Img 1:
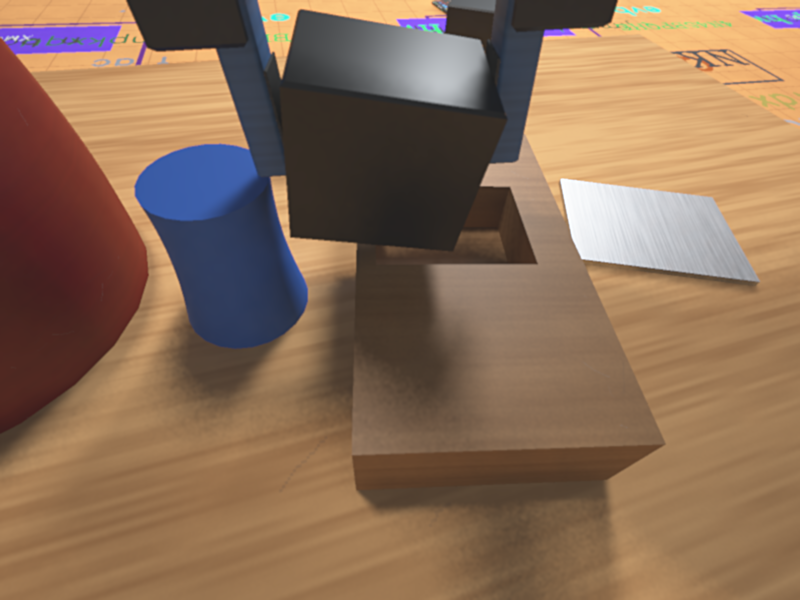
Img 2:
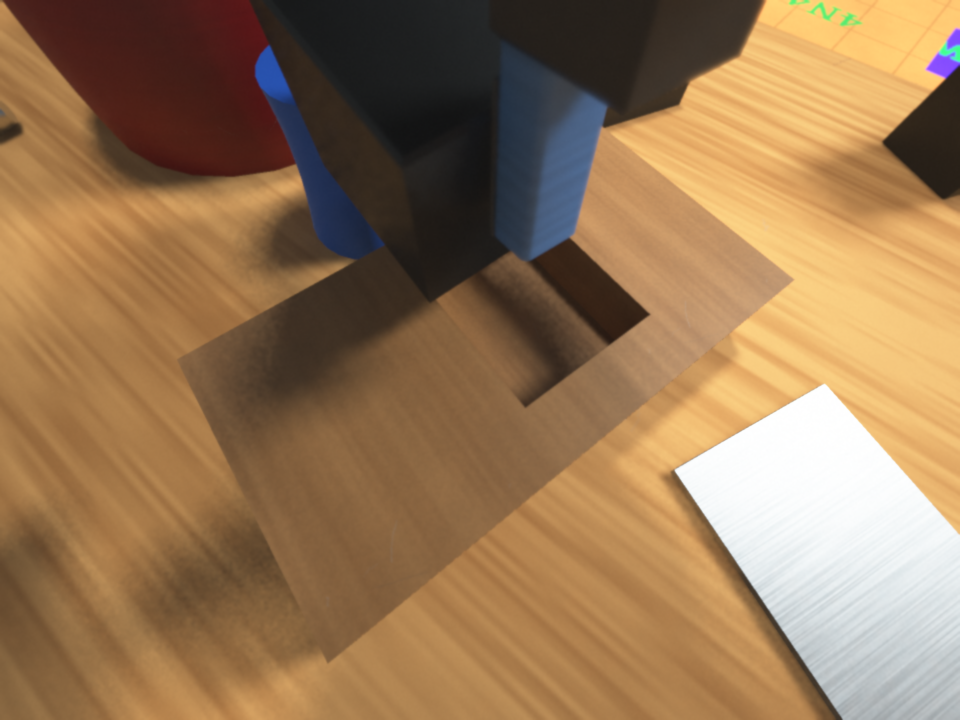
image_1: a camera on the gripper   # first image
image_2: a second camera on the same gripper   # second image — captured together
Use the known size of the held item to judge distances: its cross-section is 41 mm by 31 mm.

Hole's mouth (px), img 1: [450, 221]
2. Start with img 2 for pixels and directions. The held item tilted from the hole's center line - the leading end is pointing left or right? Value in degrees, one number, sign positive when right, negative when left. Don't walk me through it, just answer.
-1.2
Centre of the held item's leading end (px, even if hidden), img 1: [373, 204]
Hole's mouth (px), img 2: [522, 285]
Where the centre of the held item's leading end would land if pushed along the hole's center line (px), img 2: [439, 233]
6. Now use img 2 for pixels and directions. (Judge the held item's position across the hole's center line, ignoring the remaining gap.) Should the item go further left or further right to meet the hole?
right
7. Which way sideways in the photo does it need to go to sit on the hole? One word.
right
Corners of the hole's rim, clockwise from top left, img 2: [401, 257], [520, 190], [650, 314], [525, 408]
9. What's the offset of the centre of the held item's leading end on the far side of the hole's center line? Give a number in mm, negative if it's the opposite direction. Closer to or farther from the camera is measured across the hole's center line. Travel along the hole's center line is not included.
+14.8
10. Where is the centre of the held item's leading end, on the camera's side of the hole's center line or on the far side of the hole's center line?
Far side
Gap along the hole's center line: 11.5 mm
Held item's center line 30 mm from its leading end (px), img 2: [420, 65]
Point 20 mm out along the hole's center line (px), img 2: [533, 224]
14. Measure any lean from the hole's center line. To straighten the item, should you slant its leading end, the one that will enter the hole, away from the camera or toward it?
toward
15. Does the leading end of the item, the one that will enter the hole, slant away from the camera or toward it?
away
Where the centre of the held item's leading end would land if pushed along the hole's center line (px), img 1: [373, 236]
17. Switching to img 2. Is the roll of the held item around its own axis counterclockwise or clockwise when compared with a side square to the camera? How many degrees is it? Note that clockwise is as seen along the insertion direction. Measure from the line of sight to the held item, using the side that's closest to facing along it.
Counterclockwise, 29.4°
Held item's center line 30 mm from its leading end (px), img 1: [390, 98]
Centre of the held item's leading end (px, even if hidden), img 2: [435, 197]
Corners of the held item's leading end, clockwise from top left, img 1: [304, 162], [438, 177], [449, 251], [293, 238]
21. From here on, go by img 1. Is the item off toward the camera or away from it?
toward
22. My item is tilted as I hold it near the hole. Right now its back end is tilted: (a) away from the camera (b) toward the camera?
b
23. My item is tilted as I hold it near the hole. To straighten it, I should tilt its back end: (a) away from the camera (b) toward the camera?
a
